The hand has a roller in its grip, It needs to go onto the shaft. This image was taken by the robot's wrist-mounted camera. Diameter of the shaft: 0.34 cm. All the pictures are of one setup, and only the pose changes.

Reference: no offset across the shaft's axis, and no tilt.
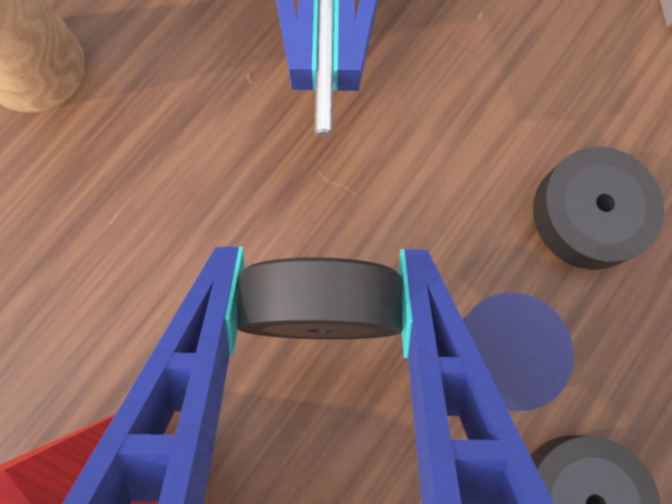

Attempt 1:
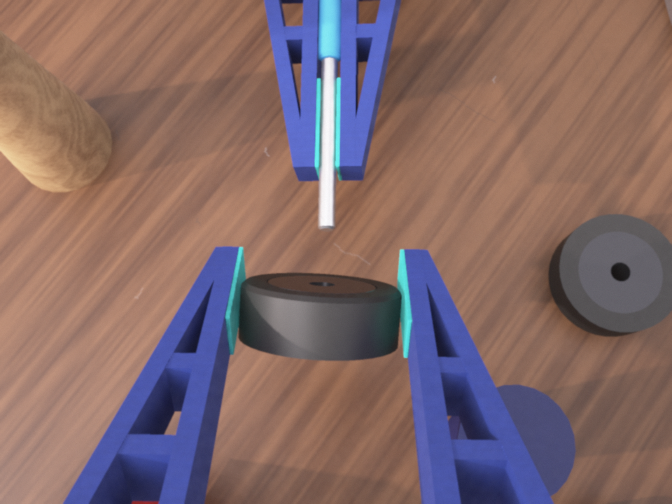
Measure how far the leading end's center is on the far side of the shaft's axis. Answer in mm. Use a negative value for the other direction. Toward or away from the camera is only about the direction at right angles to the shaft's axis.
-7
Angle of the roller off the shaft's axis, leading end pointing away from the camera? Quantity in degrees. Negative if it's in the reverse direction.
-19
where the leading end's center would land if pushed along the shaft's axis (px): (323, 219)

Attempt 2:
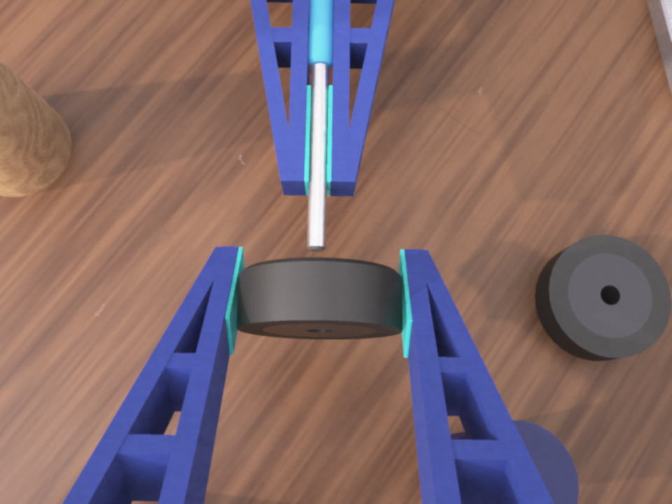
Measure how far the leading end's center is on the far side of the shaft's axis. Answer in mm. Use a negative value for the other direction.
1
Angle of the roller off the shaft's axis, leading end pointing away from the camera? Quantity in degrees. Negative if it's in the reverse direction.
0
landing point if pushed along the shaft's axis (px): (321, 251)

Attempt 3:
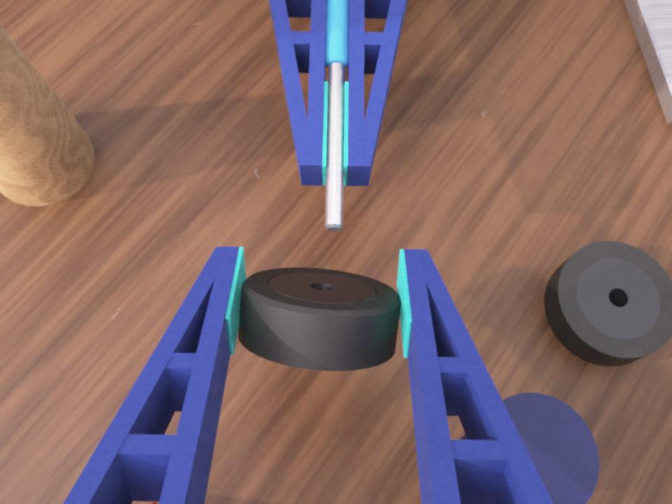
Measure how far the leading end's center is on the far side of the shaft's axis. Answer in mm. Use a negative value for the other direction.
0
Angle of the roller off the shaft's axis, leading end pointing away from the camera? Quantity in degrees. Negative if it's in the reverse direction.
-33
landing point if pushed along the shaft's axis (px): (323, 230)

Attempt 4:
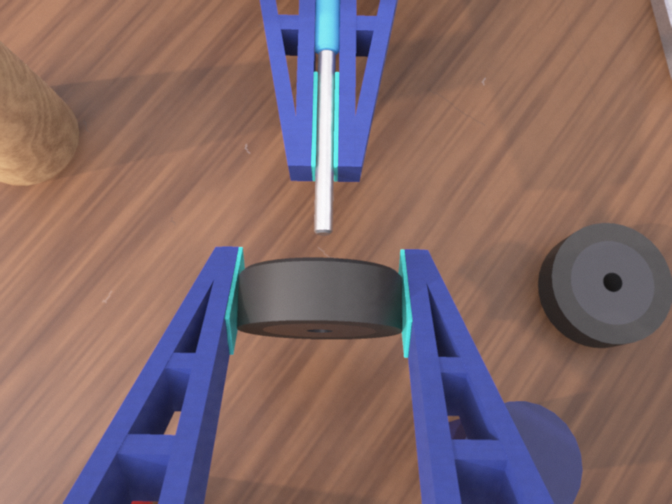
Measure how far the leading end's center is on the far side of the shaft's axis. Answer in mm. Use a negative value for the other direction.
0
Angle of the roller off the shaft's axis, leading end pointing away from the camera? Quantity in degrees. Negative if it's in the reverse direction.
0
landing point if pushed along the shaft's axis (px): (321, 233)

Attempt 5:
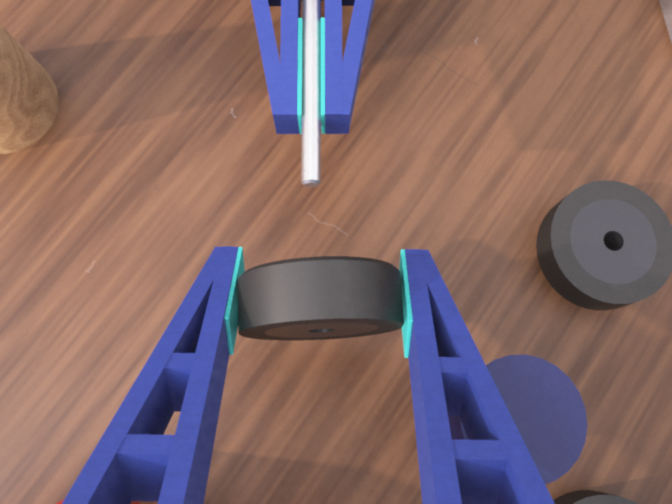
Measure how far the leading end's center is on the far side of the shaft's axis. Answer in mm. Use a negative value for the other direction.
7
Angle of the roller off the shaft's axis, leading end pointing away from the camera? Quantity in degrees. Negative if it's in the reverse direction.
0
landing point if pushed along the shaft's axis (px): (319, 198)
